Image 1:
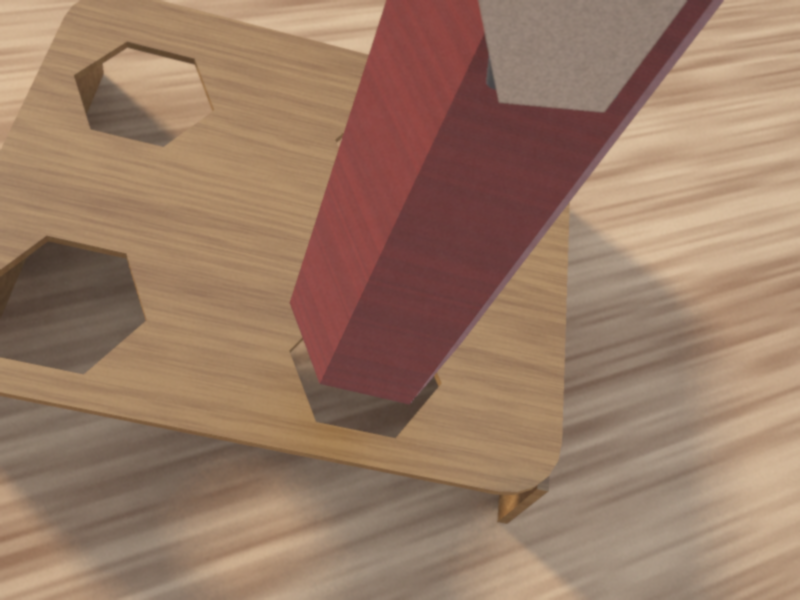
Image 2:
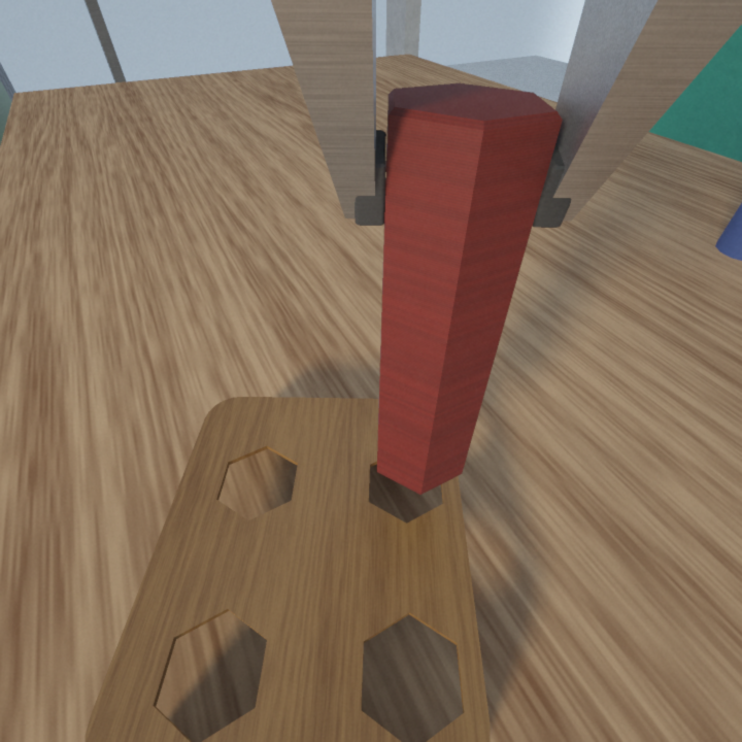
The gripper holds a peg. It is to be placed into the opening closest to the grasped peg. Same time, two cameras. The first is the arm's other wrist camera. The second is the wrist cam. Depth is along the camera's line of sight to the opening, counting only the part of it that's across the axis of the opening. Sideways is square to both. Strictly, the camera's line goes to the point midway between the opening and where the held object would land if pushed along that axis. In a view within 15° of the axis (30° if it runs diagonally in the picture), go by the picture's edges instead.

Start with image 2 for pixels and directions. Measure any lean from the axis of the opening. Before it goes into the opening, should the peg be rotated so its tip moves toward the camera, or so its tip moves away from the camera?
It should be rotated so its tip moves away from the camera.
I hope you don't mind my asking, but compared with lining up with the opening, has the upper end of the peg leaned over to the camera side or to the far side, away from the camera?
Far side
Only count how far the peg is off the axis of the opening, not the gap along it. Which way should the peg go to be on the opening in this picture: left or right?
left
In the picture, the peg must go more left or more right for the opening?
More left
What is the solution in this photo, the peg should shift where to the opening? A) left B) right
A
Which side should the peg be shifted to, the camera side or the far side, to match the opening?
The far side, 2.3 mm.
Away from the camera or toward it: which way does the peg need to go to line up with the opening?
away
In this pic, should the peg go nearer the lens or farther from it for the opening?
Farther
